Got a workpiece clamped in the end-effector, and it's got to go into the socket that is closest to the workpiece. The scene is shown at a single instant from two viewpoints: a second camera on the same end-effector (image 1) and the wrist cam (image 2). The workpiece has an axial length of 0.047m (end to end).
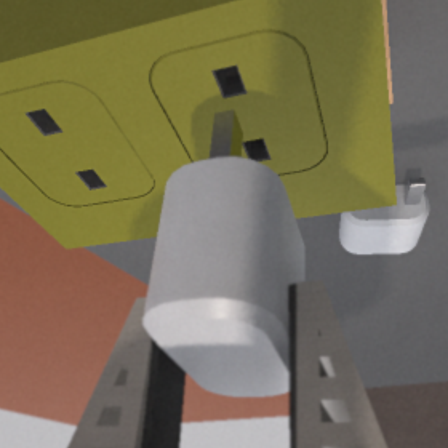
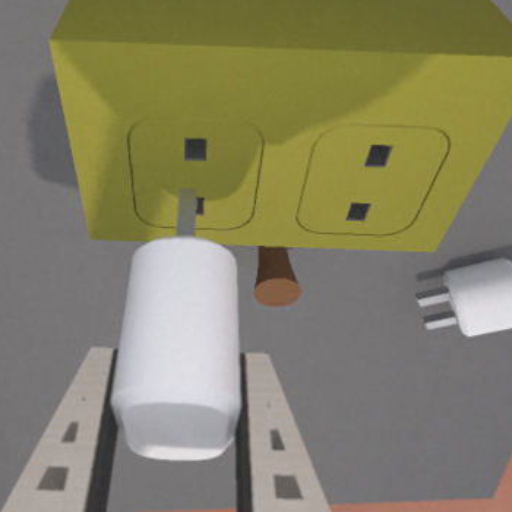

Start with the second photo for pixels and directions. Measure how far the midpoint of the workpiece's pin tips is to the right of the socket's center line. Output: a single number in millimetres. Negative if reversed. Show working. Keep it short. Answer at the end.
Tip at (188, 223), socket at (194, 179)
Gap along the axis ≈ 13.6 mm
Pushed straight in, it lands at (190, 183)
Its miss has a component of 4.0 px to the left
Scale that way ≈ 3.69 px/mm
Offset = 4.0 / 3.69 = 1.1 mm
=> -1.1

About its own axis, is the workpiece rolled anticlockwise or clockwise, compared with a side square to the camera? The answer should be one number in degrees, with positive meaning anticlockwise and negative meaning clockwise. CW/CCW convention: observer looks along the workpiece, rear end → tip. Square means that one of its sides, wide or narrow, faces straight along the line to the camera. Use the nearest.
2

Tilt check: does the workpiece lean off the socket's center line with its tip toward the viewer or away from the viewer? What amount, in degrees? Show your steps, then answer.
If it were straight, the workpiece would be seen about 52° from end-on
It's seen about 54° from end-on
Its rear end leans 54 - 52 = 2° away from the viewer, so its tip points toward the viewer
=> 2° toward

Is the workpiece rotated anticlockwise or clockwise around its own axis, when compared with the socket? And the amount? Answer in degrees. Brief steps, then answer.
Across its tip, its midline runs from (180, 222) to (196, 223)
Matched to the socket, that would run from (180, 222) to (196, 223)
So it's rolled about 0°
=> 0°

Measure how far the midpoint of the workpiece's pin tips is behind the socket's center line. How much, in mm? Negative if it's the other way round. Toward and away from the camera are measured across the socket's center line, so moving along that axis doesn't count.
1.6
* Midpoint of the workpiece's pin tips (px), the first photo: (244, 159)
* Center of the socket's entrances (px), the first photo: (244, 119)
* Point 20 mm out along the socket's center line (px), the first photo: (240, 188)
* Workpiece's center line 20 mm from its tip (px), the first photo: (239, 235)
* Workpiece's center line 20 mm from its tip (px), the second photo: (183, 297)
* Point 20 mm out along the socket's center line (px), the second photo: (191, 240)
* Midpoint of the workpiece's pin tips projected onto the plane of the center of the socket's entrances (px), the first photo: (247, 113)
